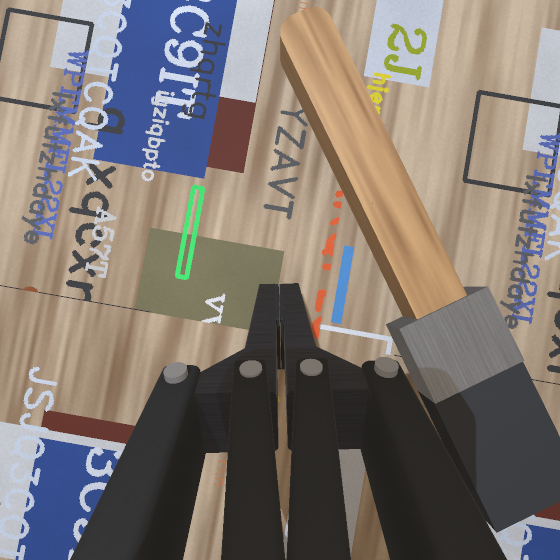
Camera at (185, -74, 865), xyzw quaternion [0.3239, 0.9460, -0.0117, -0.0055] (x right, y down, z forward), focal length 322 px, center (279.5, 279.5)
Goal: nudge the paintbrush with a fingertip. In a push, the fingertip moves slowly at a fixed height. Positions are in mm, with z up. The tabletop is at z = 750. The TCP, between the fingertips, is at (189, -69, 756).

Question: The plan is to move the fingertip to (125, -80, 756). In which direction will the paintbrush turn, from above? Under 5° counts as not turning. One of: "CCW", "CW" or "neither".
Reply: CW

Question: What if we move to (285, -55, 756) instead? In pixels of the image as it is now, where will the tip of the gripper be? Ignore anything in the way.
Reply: (75, 518)

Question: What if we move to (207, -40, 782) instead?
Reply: (290, 444)

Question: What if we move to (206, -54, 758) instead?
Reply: (266, 374)
